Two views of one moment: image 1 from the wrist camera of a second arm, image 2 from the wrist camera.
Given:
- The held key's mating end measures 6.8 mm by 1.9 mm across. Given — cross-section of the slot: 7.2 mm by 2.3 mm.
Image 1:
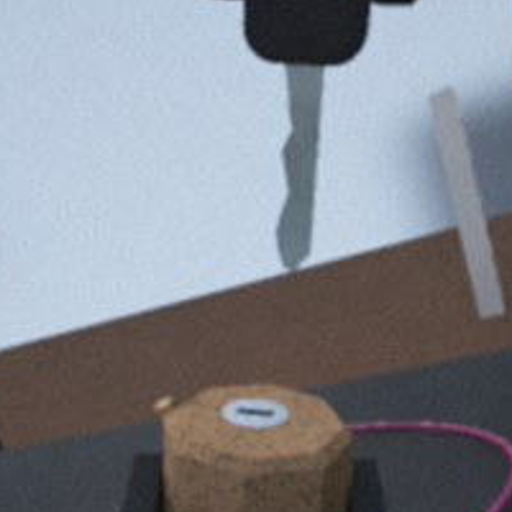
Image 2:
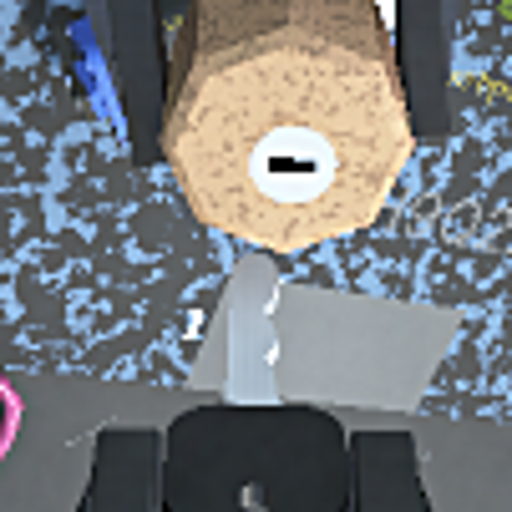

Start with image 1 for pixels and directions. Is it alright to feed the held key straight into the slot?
Not yet. Shift the held key 5.0 mm left and 2.8 mm away from the camera. Then push it straight in.
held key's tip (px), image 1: (290, 268)
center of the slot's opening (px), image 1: (255, 412)
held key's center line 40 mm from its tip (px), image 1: (306, 16)
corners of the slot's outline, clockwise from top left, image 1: (237, 408), (274, 411), (272, 416), (236, 413)
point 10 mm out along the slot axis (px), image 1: (257, 365)
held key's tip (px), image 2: (257, 258)
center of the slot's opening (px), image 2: (293, 165)
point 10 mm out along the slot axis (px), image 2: (294, 198)
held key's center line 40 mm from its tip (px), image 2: (255, 454)
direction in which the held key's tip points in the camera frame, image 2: [-0.02, -0.59, 0.81]
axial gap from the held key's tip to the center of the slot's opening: 29.8 mm
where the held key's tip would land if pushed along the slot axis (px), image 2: (257, 150)
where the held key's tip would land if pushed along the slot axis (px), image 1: (280, 420)
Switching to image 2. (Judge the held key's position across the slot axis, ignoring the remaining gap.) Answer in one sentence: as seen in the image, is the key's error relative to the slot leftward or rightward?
Its error is leftward.
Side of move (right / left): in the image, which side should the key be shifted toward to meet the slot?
Right
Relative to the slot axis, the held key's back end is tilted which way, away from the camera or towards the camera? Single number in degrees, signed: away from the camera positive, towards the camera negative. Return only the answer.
0
